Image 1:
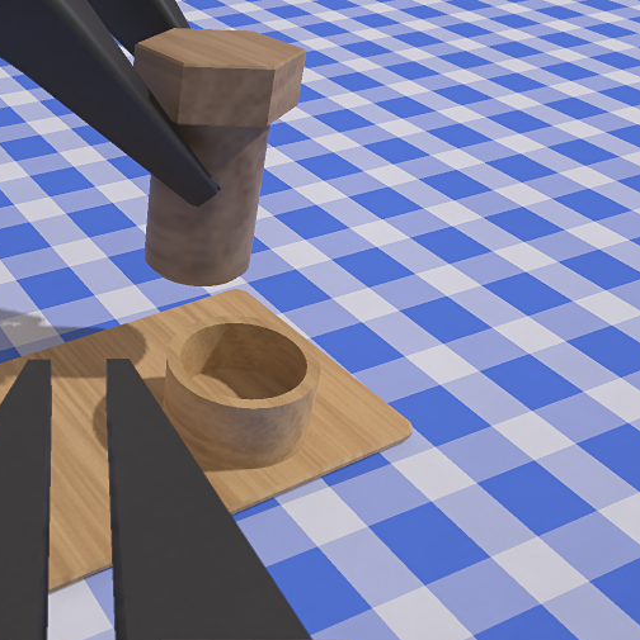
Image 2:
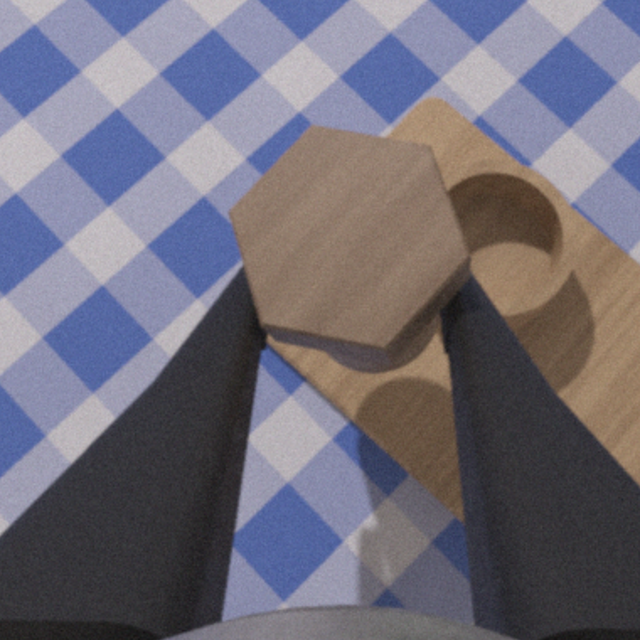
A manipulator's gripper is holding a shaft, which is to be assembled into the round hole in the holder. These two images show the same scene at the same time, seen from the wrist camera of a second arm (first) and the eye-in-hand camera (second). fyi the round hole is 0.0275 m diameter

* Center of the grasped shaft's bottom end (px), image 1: (195, 266)
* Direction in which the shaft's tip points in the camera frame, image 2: [0.07, 0.27, 0.96]
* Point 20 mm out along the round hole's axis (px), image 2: (511, 204)
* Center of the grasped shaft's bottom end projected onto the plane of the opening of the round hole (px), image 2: (374, 317)
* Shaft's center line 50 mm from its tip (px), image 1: (220, 52)
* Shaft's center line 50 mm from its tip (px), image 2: (348, 236)
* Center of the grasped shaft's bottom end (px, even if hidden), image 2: (375, 310)

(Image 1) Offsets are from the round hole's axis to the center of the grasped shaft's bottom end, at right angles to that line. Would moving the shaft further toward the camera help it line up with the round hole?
Yes

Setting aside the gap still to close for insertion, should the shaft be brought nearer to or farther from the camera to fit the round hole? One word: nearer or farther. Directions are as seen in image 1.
nearer
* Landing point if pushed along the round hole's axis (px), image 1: (193, 287)
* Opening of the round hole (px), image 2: (496, 236)
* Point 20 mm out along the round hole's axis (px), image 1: (254, 282)
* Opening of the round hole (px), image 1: (243, 359)

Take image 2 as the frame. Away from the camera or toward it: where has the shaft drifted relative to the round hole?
Toward it

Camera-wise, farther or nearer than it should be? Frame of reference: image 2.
Nearer
